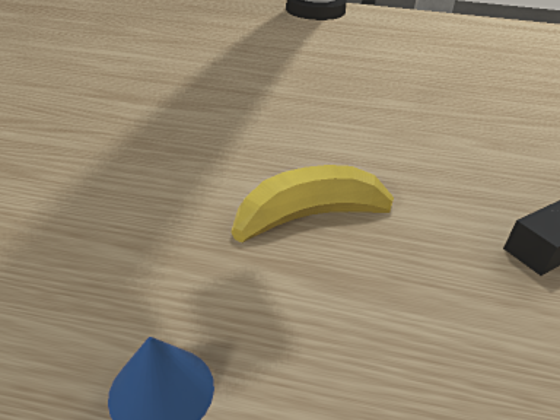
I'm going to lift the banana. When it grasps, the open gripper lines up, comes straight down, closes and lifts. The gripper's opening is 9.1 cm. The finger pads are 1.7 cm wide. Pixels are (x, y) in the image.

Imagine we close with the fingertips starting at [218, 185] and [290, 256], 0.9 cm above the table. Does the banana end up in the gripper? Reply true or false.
true
